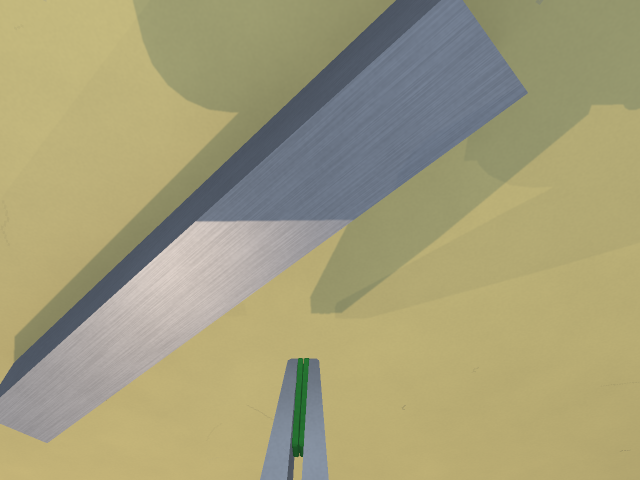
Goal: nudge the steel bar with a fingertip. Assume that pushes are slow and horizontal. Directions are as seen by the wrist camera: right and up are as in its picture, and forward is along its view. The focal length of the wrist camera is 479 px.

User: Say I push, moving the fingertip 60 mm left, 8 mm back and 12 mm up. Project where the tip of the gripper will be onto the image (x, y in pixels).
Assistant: (77, 325)

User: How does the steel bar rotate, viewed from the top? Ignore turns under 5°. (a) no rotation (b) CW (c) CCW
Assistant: b
